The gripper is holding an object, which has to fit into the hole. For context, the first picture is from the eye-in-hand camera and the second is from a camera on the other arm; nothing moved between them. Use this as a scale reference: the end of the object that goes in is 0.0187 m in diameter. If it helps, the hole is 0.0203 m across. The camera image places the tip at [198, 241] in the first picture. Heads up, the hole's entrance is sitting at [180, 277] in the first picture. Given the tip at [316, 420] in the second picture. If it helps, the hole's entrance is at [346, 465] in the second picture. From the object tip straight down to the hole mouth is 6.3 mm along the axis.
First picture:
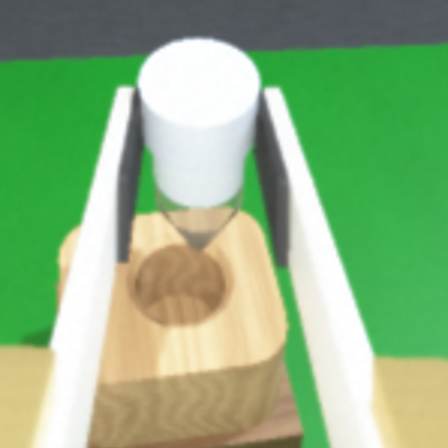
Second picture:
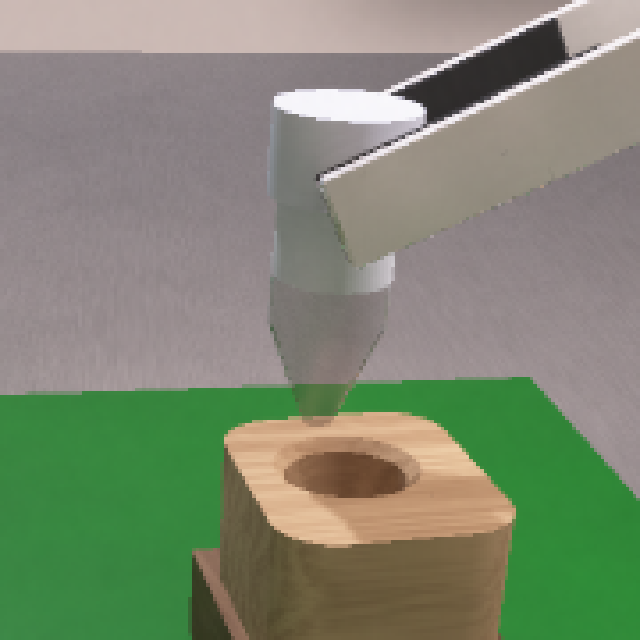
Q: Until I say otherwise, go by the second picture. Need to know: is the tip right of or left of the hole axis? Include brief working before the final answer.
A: Tip at [316, 420], hole at [346, 465]
Gap along the axis ≈ 6.3 mm
Pushed straight in, it lands at [314, 455]
Its miss has a component of 33.0 px left
Scale that way ≈ 6.09 px/mm
Offset = 33.0 / 6.09 = 5.4 mm
=> Left

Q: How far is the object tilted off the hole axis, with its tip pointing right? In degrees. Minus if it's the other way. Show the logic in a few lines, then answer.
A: Tip at [316, 420]
50 mm back along its center line: [348, 106]
If it were straight, that would be at [336, 106]
The difference has a component of 12.0 px right
At about 6.83 px/mm, that's 12.0 / 6.83 = 1.8 mm
Its upper end leans asin(1.8 / 50) = 2° that way, so its tip points left
=> -2

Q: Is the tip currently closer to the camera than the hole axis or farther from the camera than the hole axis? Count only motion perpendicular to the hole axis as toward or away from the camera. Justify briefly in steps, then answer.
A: The second picture: tip at [316, 420], hole at [346, 465]
The first picture: tip at [198, 241], hole at [180, 277]
Let g be the gap along the axis, d the offset away from the second picture's camera, and s the offset to the right in the second picture
s ≈ -5.4 mm
In the second picture it looks 7.1 mm out along the axis: 0.91 g + 0.41 d + 0.01 s = 7.1
In the first picture it looks 4.2 mm across the axis (right is positive): 0.99 d - 0.17 s = 4.2
Solving: g = 6.4 mm, d = 3.3 mm
=> Farther

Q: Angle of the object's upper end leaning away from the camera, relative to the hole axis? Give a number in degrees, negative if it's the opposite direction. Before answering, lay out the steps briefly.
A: If it were straight, the object would be seen about 67° from end-on
It's seen about 67° from end-on
Its upper end leans 67 - 67 = 0°
=> 0
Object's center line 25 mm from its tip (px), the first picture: [198, 168]
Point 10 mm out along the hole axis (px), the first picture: [180, 249]
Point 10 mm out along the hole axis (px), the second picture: [350, 409]
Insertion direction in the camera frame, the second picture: [0.00, 0.87, 0.49]
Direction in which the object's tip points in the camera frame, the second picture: [-0.04, 0.86, 0.50]
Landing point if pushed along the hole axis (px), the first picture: [198, 258]
